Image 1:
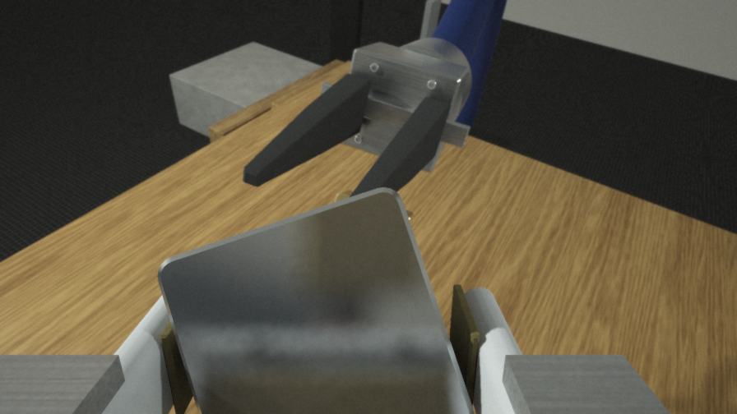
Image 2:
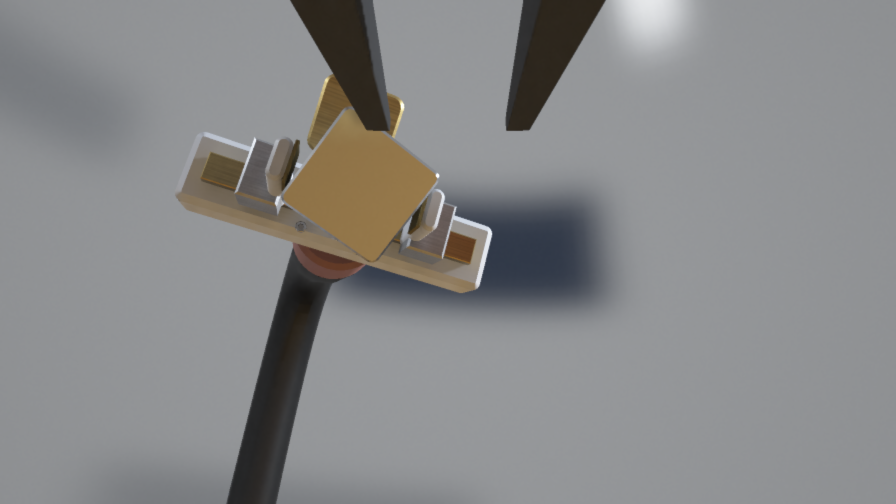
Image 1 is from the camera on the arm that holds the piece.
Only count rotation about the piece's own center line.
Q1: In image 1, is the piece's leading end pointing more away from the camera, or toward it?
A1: away
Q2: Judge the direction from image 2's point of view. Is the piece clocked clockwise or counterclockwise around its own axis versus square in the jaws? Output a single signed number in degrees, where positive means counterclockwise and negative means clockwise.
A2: -18.5
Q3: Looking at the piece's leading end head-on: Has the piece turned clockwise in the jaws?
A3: yes
